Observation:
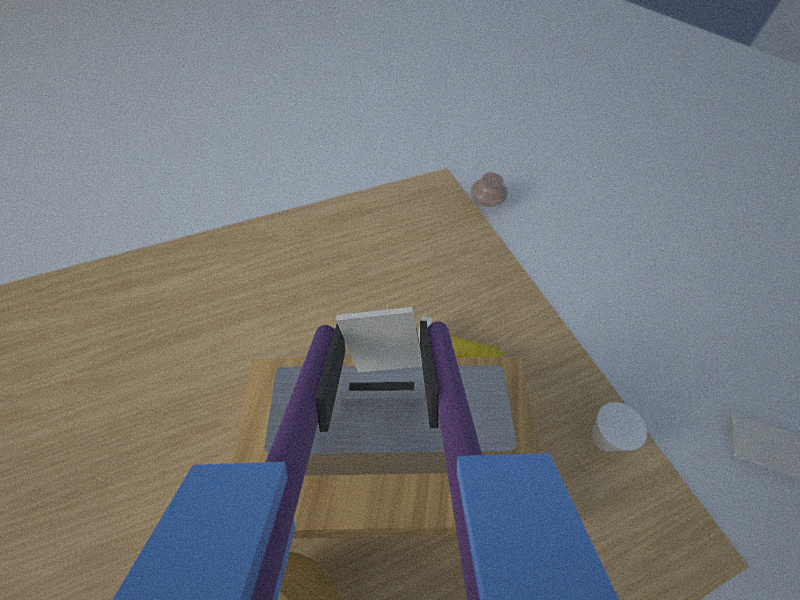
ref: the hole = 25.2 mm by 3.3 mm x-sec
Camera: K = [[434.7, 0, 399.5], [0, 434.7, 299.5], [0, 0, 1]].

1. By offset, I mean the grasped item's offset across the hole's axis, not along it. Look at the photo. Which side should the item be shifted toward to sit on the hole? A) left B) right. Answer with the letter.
A

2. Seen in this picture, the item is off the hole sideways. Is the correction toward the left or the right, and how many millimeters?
Toward the left, 2.9 mm

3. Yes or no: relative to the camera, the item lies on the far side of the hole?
Yes

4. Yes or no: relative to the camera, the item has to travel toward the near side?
Yes

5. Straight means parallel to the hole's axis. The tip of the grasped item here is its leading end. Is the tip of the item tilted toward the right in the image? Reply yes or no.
yes

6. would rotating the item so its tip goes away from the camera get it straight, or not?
yes

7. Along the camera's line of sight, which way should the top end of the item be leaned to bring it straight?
Toward the camera
